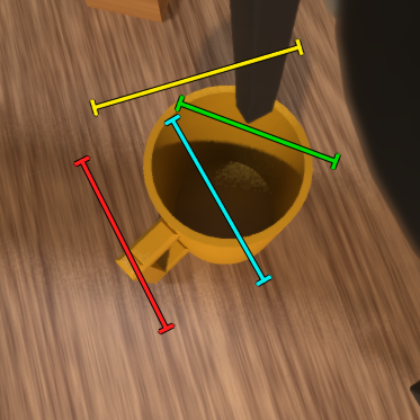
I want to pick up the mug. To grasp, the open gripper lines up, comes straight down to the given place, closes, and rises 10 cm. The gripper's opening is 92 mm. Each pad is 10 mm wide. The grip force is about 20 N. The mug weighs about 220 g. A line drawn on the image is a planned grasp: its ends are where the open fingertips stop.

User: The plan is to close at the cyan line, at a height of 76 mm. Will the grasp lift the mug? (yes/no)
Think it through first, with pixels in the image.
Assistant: Open fingertips: (172, 119) and (263, 280)
Way in: clear.
The fingers overlap it by 26 mm from their tips.
Width at the pads: 70 mm
Once gripped, the pads press on it about 10° from head-on.
Weight: about 220 g
Center of mass: (217, 201), 5 mm horizontally from the middle of where it's gripped
The pads can hold that.
Answer: yes
